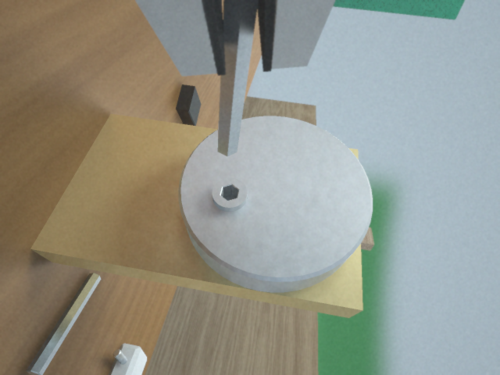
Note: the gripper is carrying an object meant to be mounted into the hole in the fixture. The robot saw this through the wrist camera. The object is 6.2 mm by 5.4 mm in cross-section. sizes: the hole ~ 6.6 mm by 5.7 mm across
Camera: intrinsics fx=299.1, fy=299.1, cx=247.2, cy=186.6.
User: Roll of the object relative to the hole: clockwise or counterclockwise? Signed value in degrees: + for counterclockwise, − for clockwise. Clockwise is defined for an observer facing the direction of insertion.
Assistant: 13
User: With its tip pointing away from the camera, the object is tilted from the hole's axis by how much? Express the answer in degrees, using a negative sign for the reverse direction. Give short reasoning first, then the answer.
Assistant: If it were straight, the object would be seen about 40° from end-on
It's seen about 37° from end-on
Its tail end leans 40 - 37 = 3° toward the camera, so its tip points away from the camera
Answer: 3
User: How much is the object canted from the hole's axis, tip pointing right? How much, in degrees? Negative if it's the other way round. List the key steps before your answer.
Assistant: Tip at (227, 148)
30 mm back along its center line: (235, 55)
If it were straight, that would be at (221, 49)
The difference has a component of 13.7 px right
At about 5.14 px/mm, that's 13.7 / 5.14 = 2.7 mm
Its tail end leans asin(2.7 / 30) = 5° that way, so its tip points left
Answer: -5
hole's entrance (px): (229, 192)
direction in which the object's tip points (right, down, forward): [-0.11, 0.48, 0.87]
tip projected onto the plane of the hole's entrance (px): (229, 192)
